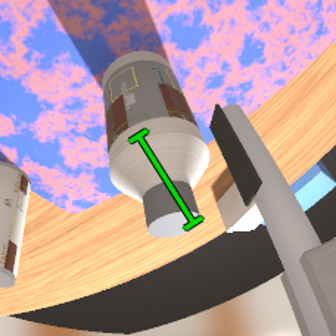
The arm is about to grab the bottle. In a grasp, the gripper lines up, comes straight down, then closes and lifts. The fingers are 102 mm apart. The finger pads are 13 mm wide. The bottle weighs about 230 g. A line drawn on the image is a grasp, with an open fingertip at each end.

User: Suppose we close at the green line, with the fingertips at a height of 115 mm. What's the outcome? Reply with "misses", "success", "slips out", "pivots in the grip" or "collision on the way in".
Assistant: success
